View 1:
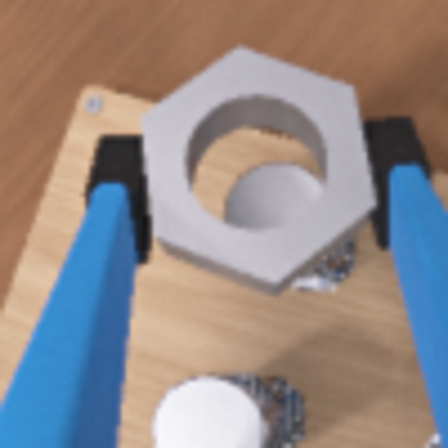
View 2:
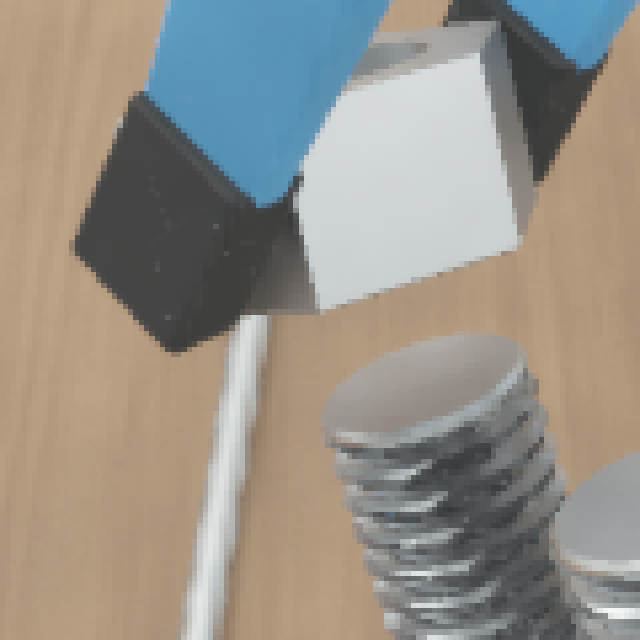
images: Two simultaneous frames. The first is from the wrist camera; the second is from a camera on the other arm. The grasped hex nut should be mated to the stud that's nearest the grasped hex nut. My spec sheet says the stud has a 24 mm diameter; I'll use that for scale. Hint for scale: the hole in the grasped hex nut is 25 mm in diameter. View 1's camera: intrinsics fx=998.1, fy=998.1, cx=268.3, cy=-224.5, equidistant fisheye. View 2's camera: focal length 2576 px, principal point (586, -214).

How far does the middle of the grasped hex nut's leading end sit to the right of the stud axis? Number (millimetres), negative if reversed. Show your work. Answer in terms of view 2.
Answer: Leading end at (354, 257), stud at (422, 381)
Gap along the axis ≈ 15.2 mm
Pushed straight on, it lands at (395, 385)
Its miss has a component of 26.6 px to the left
Scale that way ≈ 9.4 px/mm
Offset = 26.6 / 9.4 = 2.8 mm
Final answer: -2.8

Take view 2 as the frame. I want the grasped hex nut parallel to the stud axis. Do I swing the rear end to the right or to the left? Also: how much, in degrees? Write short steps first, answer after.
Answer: Leading end at (354, 257)
10 mm back along its center line: (334, 166)
If it were straight, that would be at (326, 171)
The difference has a component of 8.6 px to the right
At about 9.53 px/mm, that's 8.6 / 9.53 = 0.9 mm
Its rear end leans asin(0.9 / 10) = 5° that way, so its leading end points to the left
Final answer: 5° left

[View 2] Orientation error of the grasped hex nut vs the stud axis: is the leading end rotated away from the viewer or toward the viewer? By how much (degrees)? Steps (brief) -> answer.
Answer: Leading end at (354, 257)
10 mm back along its center line: (334, 166)
If it were straight, that would be at (326, 171)
The difference has a component of 3.6 px away from the viewer
At about 2.84 px/mm, that's 3.6 / 2.84 = 1.3 mm
Its rear end leans asin(1.3 / 10) = 7° that way, so its leading end points toward the viewer
Final answer: 7° toward
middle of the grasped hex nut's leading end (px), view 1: (258, 187)
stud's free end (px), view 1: (276, 213)
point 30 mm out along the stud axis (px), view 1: (251, 187)
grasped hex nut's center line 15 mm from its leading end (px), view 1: (256, 168)
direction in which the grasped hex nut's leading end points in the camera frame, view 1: [0.01, 0.60, 0.80]
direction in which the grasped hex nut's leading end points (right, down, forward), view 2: [0.21, 0.98, 0.05]
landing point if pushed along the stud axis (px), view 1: (270, 200)

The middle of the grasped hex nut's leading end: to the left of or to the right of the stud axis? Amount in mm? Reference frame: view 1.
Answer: 1.4 mm left

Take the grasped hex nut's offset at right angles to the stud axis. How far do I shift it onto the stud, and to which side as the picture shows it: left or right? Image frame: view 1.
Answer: 1.4 mm to the right
